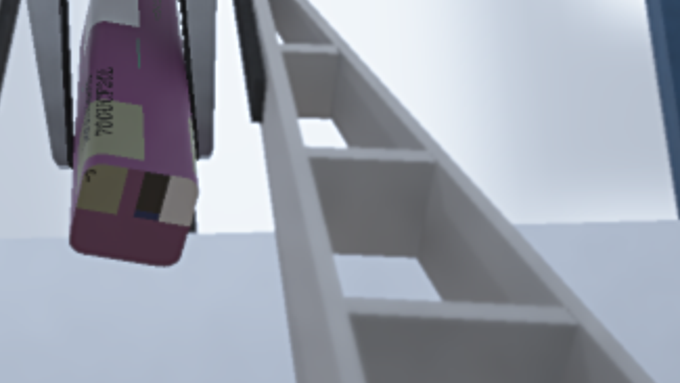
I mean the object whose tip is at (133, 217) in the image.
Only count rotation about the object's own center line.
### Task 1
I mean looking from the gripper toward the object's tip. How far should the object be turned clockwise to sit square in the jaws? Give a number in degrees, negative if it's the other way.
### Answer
16
